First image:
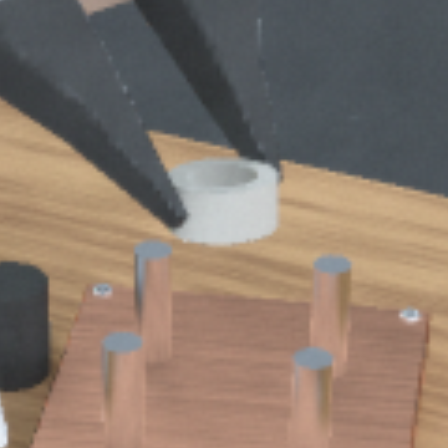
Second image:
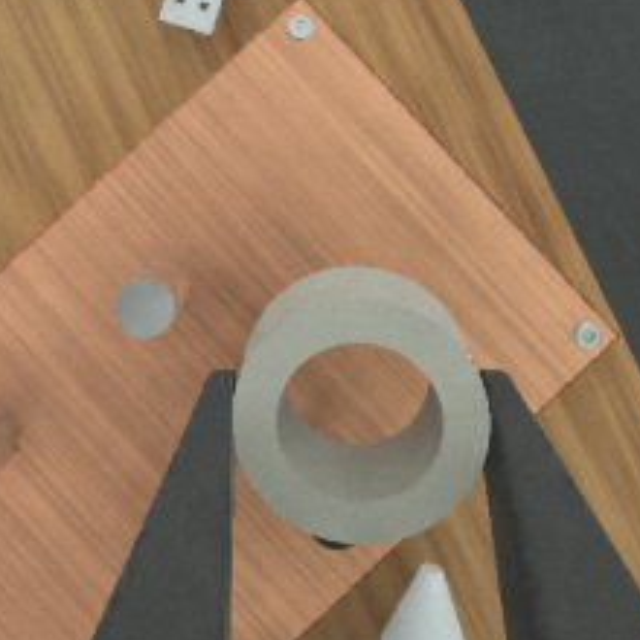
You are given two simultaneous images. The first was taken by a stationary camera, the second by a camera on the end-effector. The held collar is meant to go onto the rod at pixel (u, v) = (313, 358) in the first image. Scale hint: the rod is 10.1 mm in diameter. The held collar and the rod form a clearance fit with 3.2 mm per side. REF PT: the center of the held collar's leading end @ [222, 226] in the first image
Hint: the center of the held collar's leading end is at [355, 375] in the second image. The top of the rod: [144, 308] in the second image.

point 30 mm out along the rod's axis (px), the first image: [318, 250]
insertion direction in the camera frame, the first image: [0.00, 0.78, 0.62]
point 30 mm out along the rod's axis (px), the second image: [111, 347]
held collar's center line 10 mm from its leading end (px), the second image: [358, 414]
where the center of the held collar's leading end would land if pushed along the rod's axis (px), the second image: [326, 304]
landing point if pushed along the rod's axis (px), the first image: [219, 400]

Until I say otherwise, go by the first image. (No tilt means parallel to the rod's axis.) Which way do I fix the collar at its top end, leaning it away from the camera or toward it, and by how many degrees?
Toward the camera, 9°

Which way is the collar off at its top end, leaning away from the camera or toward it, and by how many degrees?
Away from the camera, 9°

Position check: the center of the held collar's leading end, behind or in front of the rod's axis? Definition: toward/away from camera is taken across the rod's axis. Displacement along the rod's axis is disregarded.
in front

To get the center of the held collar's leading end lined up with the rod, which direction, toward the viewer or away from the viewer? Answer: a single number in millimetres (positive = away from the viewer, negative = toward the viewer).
20.8

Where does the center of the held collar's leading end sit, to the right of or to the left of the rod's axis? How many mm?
left, 22.6 mm

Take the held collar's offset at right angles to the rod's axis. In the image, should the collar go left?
No

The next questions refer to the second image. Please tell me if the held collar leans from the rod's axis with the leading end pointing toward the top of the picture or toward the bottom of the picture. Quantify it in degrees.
up, 8°

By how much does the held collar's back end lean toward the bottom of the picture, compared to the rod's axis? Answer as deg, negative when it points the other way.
8
